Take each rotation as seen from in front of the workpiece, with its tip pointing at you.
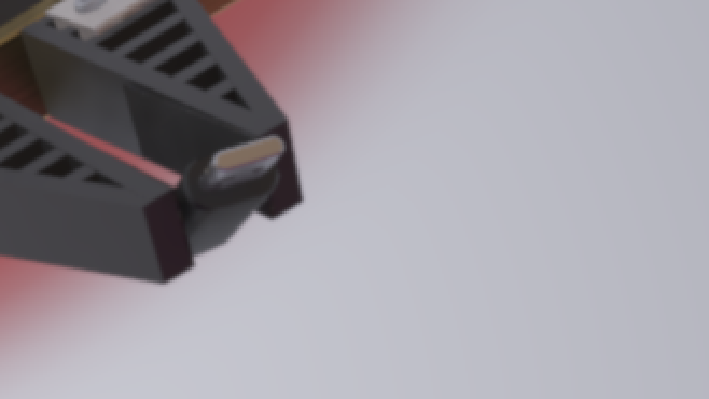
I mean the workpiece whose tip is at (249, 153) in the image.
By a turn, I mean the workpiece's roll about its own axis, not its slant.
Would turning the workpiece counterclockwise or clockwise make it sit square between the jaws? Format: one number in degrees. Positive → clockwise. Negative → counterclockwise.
-15

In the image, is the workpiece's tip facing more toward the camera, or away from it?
Toward
